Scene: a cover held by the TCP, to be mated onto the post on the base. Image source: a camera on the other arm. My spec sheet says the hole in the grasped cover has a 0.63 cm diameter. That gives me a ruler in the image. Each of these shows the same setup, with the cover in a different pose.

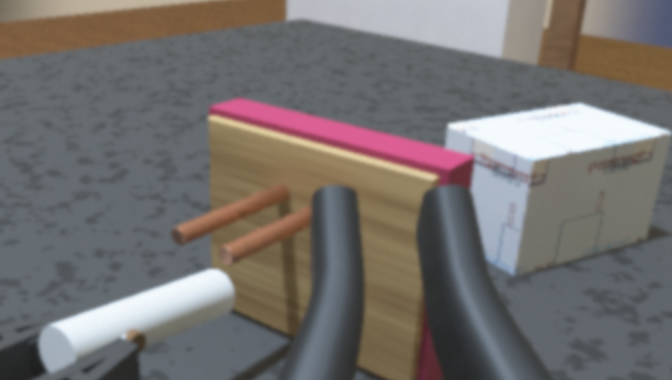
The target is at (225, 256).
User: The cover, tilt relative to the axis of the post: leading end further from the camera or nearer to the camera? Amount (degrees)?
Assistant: Further, 6 deg
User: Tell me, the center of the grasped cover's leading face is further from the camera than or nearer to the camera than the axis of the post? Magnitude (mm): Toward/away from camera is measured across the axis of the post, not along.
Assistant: Further, 7 mm
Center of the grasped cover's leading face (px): (217, 292)

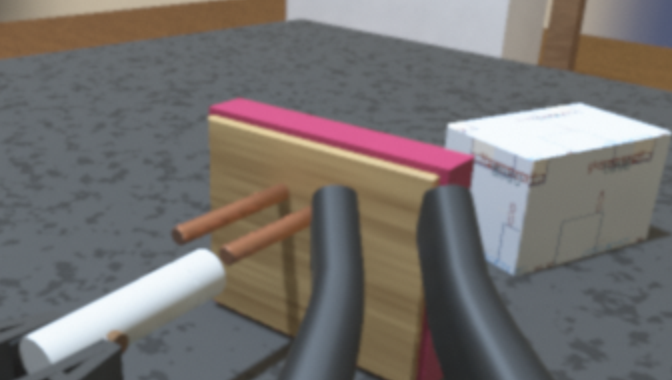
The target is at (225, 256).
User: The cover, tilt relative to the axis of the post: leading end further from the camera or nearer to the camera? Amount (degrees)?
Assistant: Nearer, 1 deg
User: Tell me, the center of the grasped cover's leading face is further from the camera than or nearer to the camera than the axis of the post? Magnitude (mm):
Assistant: Further, 1 mm
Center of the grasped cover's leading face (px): (208, 272)

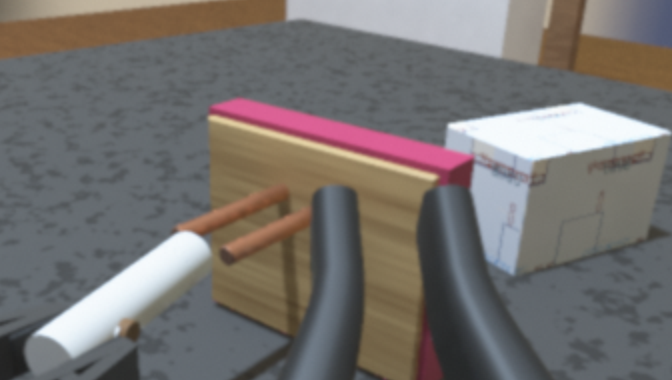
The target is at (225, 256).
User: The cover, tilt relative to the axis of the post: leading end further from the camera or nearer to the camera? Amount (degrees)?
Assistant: Further, 12 deg
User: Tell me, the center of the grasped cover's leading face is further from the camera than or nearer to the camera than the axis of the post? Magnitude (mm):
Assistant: Nearer, 4 mm
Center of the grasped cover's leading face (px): (191, 255)

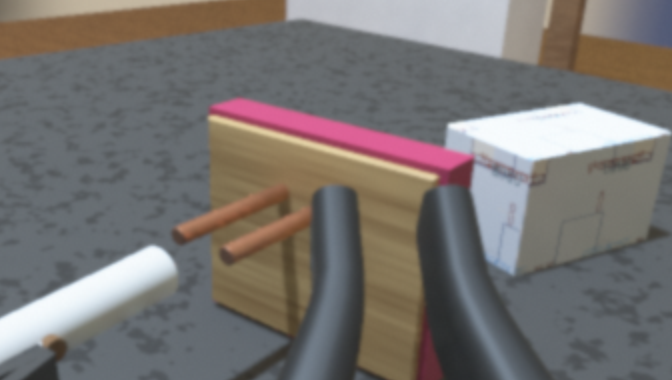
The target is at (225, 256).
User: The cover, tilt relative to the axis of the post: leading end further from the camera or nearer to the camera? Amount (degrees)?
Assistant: Nearer, 1 deg
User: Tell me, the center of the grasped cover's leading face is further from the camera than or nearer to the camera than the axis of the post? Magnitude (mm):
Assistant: Nearer, 3 mm
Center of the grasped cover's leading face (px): (160, 270)

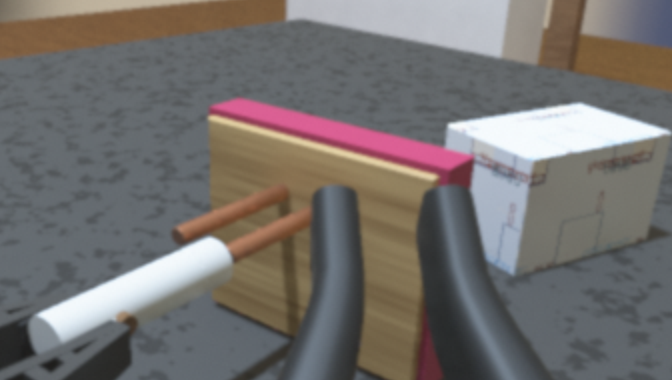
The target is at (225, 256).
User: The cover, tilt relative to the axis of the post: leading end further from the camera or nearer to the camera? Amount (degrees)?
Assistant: 0 deg
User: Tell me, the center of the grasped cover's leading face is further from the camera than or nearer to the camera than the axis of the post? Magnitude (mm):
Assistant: 0 mm
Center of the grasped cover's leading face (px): (216, 260)

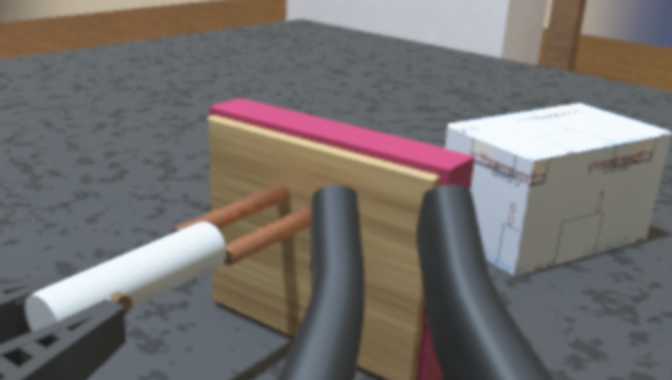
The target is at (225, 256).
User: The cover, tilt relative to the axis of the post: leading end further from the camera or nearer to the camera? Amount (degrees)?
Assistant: 0 deg
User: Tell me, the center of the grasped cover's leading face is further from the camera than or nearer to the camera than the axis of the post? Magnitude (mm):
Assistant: Further, 3 mm
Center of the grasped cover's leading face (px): (209, 244)

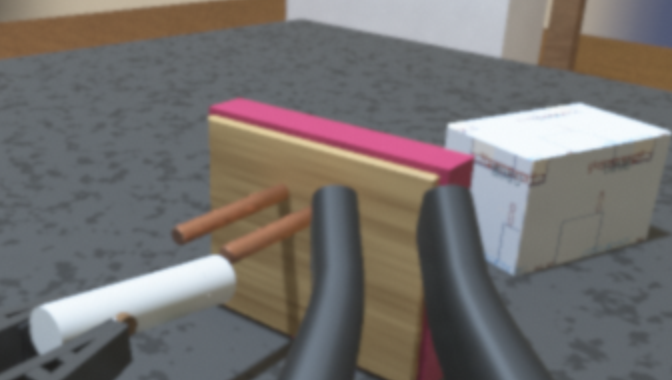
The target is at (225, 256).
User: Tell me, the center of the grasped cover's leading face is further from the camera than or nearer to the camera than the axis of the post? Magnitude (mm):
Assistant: Further, 4 mm
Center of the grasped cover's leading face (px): (219, 278)

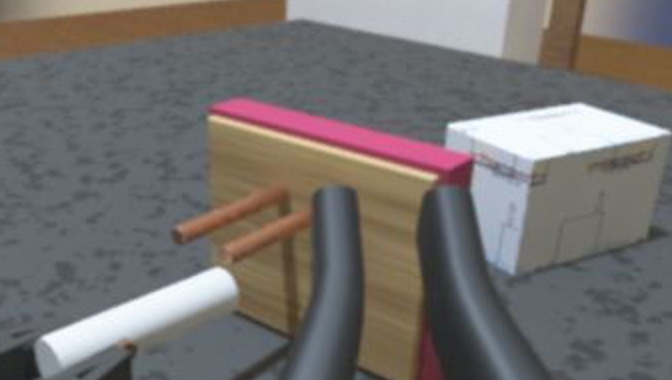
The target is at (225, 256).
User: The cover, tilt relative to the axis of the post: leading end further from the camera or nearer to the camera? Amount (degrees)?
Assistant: Nearer, 4 deg
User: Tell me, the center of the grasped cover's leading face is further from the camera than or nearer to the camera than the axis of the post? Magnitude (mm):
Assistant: Further, 7 mm
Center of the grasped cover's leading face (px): (223, 290)
